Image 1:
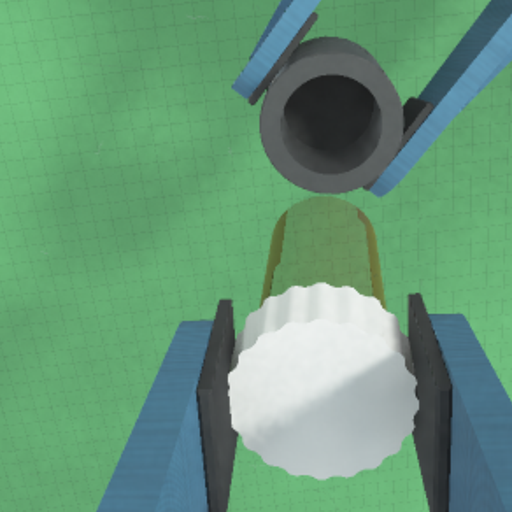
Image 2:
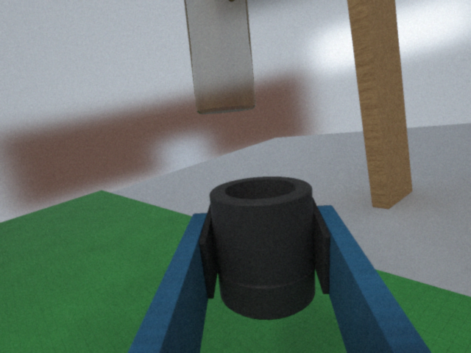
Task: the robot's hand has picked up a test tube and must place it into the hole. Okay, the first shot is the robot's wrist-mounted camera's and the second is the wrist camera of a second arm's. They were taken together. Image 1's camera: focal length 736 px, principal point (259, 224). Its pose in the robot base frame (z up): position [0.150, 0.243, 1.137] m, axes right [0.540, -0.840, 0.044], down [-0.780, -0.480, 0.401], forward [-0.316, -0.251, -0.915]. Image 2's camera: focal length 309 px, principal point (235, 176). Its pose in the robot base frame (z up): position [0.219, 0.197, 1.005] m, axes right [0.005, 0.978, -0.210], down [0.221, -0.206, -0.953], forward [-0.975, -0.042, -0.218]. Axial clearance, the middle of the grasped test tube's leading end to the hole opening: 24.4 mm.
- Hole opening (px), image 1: (331, 125)
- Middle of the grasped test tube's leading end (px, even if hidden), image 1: (323, 243)
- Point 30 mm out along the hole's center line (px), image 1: (336, 159)
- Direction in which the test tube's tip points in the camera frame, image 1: [0.09, -0.39, 0.92]
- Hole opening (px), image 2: (259, 188)
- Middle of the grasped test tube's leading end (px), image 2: (226, 111)
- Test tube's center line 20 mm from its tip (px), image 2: (220, 52)
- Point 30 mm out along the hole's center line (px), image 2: (252, 90)
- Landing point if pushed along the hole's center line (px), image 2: (232, 178)
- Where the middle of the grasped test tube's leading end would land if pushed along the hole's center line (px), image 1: (321, 205)
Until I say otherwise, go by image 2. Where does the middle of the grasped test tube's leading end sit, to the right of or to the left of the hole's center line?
Left
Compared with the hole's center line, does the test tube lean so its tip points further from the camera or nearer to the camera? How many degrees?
4° nearer
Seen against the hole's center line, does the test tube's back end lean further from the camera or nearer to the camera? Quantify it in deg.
4° further
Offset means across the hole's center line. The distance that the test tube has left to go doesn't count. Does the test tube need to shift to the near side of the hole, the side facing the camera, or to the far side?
near
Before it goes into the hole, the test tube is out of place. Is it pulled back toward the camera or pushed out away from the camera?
Pushed out
